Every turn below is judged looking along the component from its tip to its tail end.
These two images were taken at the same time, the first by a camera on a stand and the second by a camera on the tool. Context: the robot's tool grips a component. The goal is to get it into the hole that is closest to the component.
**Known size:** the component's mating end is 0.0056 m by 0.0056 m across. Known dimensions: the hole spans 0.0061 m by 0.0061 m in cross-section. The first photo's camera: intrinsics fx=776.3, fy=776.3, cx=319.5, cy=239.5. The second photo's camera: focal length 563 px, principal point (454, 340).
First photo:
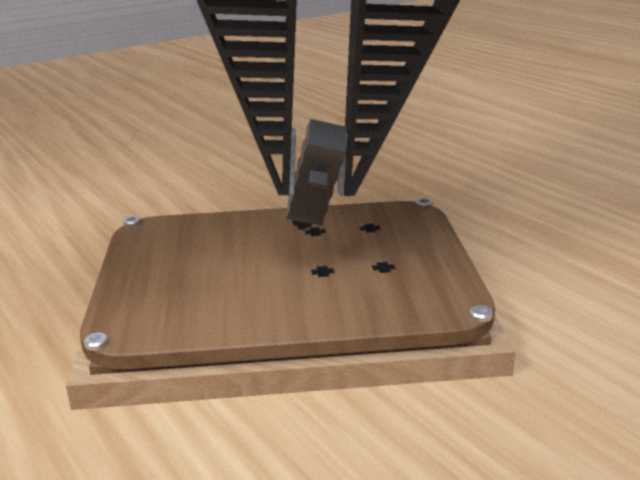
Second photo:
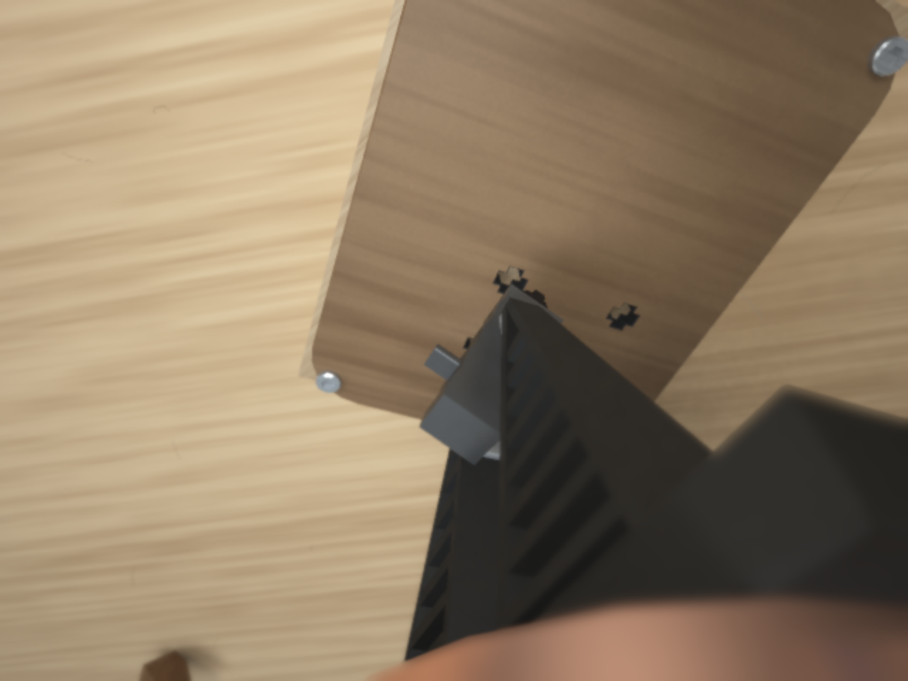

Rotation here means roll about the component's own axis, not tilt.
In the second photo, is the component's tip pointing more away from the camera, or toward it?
away
